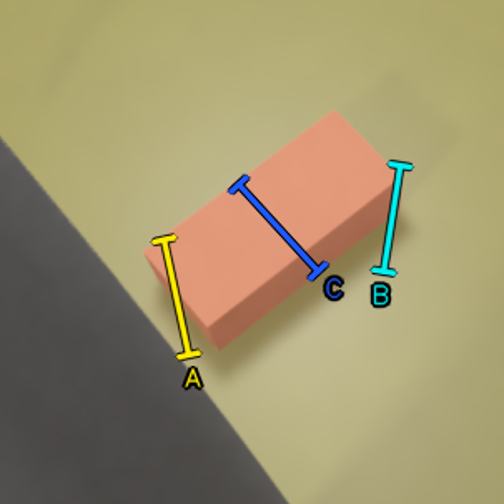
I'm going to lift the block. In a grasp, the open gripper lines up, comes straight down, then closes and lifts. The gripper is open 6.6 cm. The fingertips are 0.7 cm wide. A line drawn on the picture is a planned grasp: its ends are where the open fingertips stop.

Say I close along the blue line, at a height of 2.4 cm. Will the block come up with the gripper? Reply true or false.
true
